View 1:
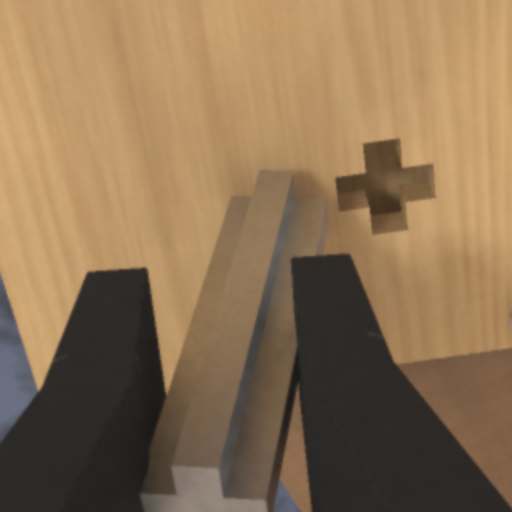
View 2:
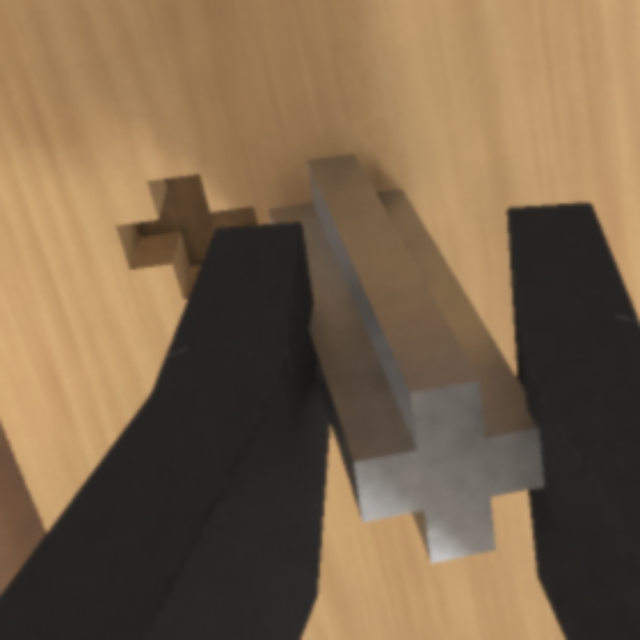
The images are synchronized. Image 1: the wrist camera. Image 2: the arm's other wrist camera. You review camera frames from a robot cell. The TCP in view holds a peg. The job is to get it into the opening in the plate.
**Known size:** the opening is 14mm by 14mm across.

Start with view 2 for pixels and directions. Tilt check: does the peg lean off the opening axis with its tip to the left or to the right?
left

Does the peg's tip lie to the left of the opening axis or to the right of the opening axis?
right

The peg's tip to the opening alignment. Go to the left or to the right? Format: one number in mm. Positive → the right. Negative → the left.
-14

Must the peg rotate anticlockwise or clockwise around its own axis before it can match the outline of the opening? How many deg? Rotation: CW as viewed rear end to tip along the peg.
5° anticlockwise

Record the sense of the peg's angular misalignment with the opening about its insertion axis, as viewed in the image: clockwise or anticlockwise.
clockwise

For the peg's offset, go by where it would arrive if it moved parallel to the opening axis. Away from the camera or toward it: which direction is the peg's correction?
Away from the camera.

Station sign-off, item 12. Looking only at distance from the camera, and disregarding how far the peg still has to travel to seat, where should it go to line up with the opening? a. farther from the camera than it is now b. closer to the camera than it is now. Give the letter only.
a

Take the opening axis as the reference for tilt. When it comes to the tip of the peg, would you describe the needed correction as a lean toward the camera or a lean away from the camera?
Toward

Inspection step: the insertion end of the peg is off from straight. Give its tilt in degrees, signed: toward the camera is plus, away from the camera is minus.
-12°
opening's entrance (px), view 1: (385, 187)
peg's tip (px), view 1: (279, 211)
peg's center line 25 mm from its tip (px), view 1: (251, 324)
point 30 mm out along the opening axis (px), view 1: (417, 285)
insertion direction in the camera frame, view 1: [-0.09, -0.54, 0.84]
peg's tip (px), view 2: (339, 221)
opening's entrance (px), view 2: (191, 238)
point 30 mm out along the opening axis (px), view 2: (152, 412)
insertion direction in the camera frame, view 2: [-0.09, -0.57, 0.81]
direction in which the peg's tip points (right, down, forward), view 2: [-0.28, -0.41, 0.87]
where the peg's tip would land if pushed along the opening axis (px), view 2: (339, 212)
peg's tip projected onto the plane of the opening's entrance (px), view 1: (279, 206)

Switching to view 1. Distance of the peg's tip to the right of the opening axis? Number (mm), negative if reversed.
-15

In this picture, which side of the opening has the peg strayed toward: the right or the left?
It has strayed toward the left.
